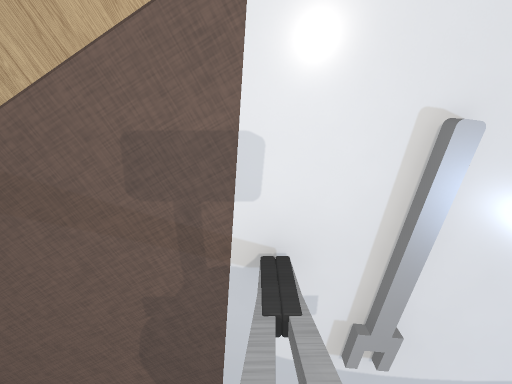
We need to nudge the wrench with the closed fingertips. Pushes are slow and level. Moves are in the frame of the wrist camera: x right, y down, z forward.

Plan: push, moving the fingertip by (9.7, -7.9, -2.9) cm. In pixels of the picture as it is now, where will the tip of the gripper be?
(491, 112)

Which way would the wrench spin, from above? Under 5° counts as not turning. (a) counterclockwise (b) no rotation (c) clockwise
c

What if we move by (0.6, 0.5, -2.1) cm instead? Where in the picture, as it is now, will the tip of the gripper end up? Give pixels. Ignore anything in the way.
(290, 290)
